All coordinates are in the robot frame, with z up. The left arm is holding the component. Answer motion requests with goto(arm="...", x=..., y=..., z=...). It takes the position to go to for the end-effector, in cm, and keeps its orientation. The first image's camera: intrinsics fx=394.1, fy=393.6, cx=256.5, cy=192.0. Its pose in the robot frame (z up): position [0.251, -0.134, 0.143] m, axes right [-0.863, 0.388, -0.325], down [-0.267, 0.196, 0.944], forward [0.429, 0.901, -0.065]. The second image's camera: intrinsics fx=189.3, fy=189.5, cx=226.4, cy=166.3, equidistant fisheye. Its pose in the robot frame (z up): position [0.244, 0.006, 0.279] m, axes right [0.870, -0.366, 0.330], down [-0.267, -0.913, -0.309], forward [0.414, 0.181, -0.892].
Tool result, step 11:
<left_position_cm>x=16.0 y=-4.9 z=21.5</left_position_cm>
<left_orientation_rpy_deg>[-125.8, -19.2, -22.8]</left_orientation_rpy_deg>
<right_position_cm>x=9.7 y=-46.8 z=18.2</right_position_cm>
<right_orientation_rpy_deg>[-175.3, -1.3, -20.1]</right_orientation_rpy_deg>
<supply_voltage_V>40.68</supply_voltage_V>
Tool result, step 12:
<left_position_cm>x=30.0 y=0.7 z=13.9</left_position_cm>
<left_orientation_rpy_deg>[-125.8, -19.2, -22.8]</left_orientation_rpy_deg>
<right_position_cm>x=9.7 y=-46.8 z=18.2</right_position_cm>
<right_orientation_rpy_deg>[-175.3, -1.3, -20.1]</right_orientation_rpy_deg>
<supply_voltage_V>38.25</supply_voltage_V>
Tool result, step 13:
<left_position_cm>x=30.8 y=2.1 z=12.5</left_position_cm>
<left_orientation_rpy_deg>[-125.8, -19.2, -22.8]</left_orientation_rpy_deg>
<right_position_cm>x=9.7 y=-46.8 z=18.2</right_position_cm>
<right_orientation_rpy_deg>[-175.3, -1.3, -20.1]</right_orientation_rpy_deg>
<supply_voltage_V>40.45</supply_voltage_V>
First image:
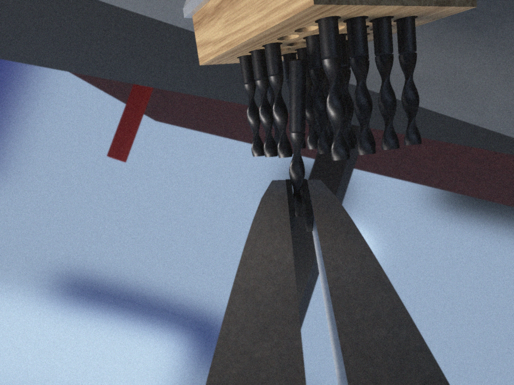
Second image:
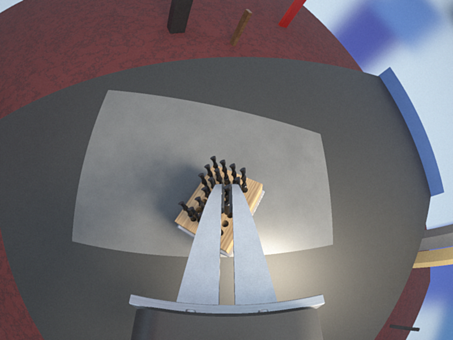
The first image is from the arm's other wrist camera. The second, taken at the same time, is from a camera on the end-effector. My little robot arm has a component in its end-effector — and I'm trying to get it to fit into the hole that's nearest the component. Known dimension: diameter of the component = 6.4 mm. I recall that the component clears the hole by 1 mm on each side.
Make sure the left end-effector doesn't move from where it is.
goto(arm="left", x=30.8, y=2.1, z=12.5)
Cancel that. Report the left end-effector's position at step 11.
x=16.0 y=-4.9 z=21.5
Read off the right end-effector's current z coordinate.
18.2 cm
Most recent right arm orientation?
[-175.3, -1.3, -20.1]
